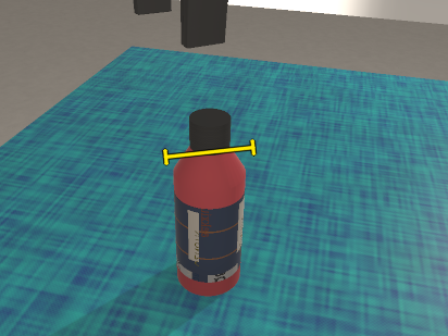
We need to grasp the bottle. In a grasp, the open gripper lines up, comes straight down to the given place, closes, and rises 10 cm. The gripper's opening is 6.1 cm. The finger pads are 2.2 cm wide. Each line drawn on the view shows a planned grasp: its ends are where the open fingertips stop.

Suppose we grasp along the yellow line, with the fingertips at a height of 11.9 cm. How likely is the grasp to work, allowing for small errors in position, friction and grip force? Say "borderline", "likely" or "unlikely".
likely
